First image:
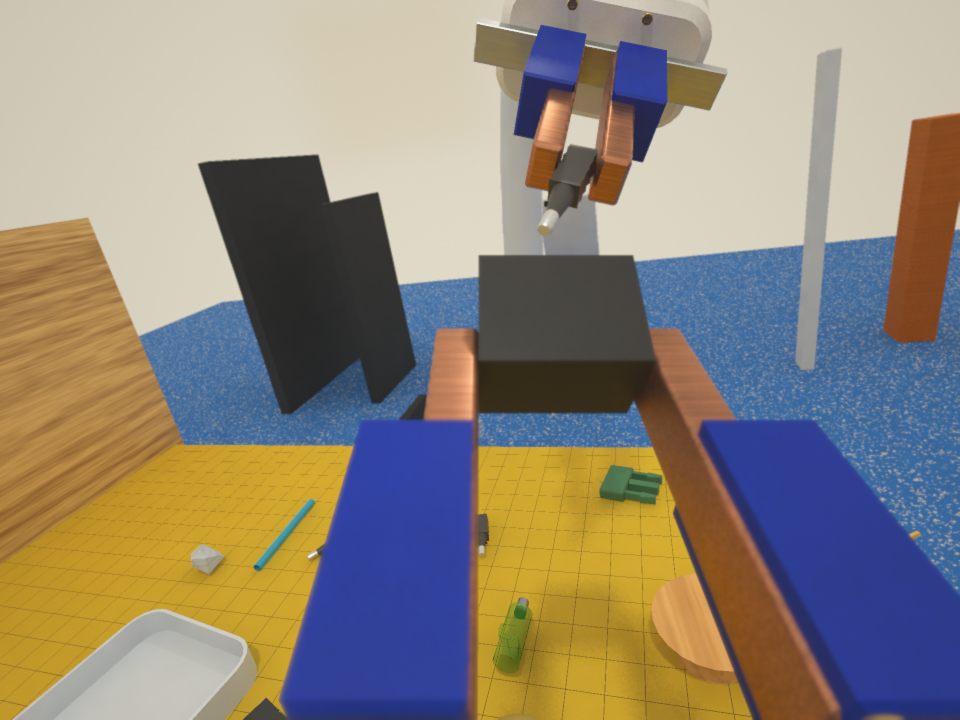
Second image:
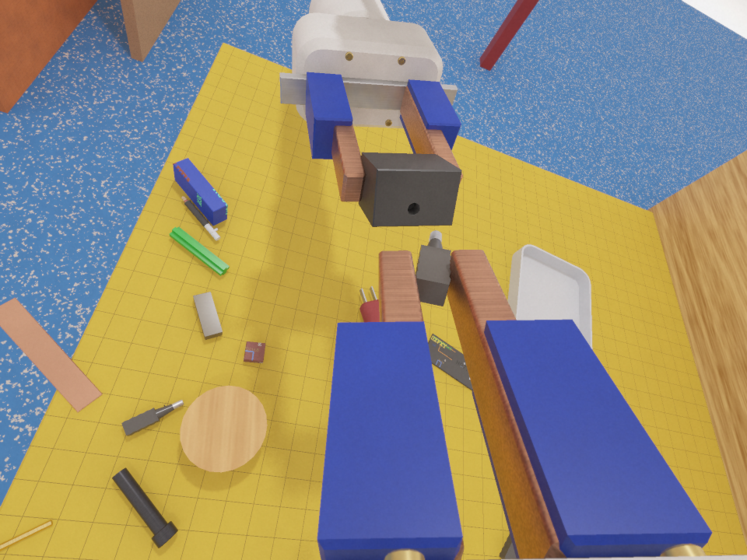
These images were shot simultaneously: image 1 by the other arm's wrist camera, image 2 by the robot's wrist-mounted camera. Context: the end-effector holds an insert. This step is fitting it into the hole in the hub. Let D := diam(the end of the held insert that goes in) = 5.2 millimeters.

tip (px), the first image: (544, 230)
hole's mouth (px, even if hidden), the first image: (551, 297)
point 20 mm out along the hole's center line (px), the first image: (546, 249)
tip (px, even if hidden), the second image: (435, 235)
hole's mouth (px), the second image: (413, 209)
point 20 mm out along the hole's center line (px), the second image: (428, 224)
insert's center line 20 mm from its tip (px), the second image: (433, 257)
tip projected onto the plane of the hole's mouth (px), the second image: (413, 211)
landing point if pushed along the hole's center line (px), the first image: (550, 300)
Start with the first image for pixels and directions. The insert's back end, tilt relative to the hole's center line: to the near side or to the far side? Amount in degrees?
7° to the far side
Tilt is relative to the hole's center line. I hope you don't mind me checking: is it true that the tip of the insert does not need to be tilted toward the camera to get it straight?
Yes
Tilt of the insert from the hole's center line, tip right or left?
left
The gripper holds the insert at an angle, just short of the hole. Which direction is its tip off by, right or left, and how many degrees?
Left, 22 degrees
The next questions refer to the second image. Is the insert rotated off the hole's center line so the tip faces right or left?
right
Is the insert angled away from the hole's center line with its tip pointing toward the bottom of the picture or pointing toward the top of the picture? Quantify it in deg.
1° up
